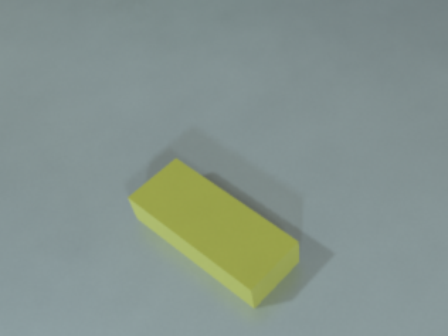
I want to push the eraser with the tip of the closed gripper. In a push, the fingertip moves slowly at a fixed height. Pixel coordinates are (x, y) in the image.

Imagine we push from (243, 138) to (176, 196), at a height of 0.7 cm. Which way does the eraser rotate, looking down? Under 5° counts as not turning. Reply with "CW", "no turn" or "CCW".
CCW
